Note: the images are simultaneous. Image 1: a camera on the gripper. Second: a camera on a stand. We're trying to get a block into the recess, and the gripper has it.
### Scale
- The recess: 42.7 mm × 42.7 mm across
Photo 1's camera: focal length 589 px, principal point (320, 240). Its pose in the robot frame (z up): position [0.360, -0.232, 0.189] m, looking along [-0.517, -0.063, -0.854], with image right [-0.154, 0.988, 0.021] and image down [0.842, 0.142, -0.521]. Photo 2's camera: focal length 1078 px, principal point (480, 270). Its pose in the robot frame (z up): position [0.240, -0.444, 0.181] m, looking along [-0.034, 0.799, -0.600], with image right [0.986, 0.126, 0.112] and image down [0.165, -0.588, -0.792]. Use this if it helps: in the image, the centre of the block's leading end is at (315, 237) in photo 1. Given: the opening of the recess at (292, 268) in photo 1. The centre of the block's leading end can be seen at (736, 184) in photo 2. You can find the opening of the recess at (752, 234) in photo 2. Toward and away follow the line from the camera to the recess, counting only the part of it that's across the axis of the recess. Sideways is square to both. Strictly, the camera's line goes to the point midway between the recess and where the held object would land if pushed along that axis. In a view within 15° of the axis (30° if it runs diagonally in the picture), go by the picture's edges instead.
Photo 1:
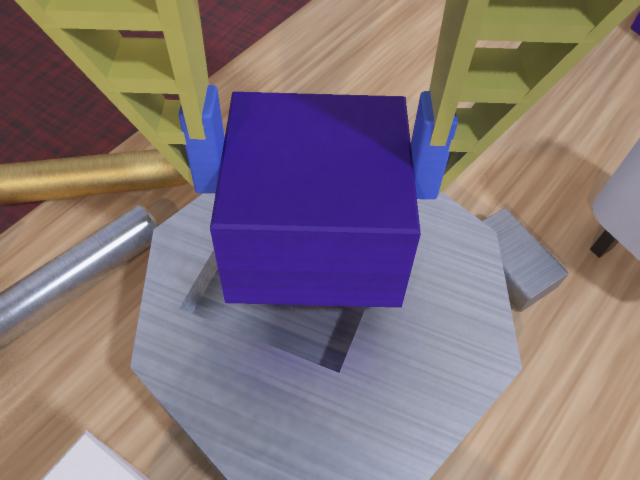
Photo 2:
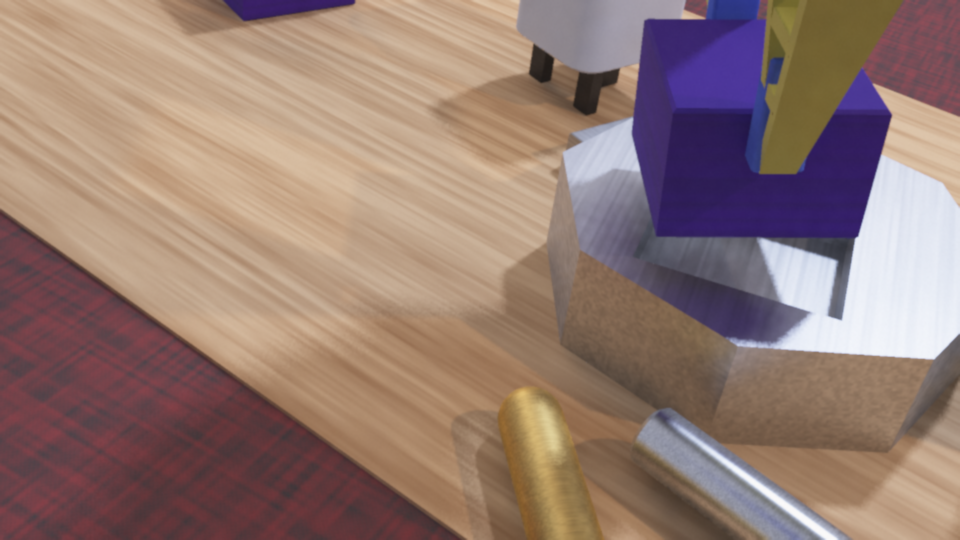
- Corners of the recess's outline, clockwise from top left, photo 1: (253, 181), (396, 231), (339, 373), (178, 308)
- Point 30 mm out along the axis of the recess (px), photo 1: (289, 201)
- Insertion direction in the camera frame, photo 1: [-0.02, 0.52, 0.85]
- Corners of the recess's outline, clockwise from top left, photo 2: (676, 161), (859, 213), (842, 321), (632, 256)
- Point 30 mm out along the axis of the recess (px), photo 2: (791, 111)
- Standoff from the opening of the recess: 8 mm
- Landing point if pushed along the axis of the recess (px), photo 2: (726, 217)
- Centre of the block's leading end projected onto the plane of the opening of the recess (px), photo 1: (314, 254)
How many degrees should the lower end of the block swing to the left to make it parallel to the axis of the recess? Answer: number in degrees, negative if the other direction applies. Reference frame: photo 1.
0
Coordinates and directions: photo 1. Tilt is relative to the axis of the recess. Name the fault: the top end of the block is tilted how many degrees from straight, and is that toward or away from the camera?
6 degrees away from the camera
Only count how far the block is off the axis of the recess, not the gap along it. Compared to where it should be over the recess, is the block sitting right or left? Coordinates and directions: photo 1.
right
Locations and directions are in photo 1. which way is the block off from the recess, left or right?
right
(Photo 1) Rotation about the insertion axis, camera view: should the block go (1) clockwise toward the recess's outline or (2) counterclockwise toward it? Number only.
1
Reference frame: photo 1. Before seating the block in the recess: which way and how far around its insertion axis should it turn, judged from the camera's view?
clockwise 21°
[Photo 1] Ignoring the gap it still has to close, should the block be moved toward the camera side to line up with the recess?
Yes
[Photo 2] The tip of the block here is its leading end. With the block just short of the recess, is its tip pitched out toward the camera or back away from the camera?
Back away from the camera
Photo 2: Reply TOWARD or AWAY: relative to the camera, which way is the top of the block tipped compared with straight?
TOWARD
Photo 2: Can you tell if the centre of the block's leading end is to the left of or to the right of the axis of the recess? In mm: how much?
Left, 6 mm
